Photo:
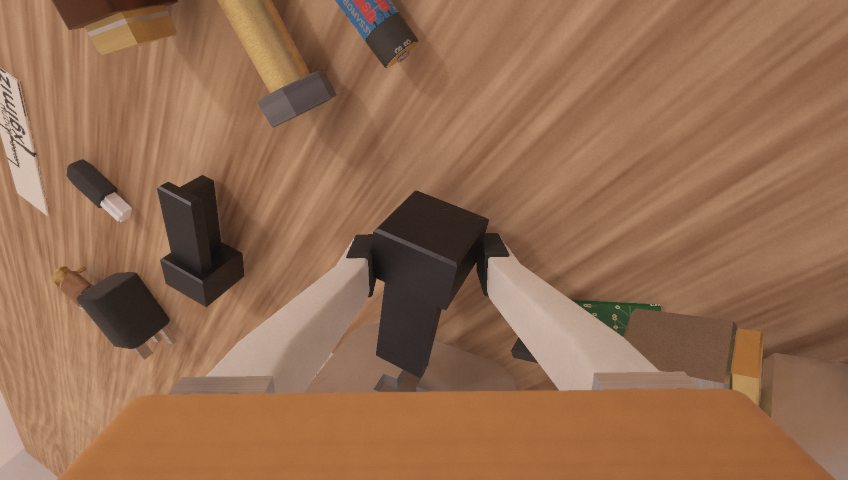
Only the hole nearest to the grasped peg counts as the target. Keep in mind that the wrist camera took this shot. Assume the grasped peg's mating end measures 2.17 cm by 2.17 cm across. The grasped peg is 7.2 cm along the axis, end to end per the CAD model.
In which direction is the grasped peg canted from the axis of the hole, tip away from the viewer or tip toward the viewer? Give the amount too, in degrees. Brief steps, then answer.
Tip at [409, 350]
50 mm back along its center line: [425, 268]
If it were straight, that would be at [405, 262]
The difference has a component of 6.1 px toward the viewer
At about 1.67 px/mm, that's 6.1 / 1.67 = 3.7 mm
Its tail end leans asin(3.7 / 50) = 4° that way, so its tip points away from the viewer
Answer: away, 4 degrees

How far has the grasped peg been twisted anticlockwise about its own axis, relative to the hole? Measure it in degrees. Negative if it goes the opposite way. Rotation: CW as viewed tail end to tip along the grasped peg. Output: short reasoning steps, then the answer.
Across its tip, its midline runs from [389, 340] to [428, 360]
Matched to the hole, that would run from [389, 340] to [429, 359]
So it's rolled about 1° clockwise
Answer: -1

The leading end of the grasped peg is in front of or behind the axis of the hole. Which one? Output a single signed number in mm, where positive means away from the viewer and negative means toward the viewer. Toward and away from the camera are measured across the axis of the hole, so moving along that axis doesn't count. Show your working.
Tip at [409, 350], hole at [409, 378]
Gap along the axis ≈ 16.4 mm
Pushed straight in, it lands at [410, 373]
Its miss has a component of 4.7 px away from the viewer
Scale that way ≈ 1.79 px/mm
Offset = 4.7 / 1.79 = 2.6 mm
Answer: 2.6
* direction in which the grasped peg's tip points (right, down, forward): [-0.14, 0.76, 0.63]
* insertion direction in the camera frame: [0.01, 0.81, 0.58]
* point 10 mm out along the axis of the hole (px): [408, 364]
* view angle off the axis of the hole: 37 degrees
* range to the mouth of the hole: 21.6 cm
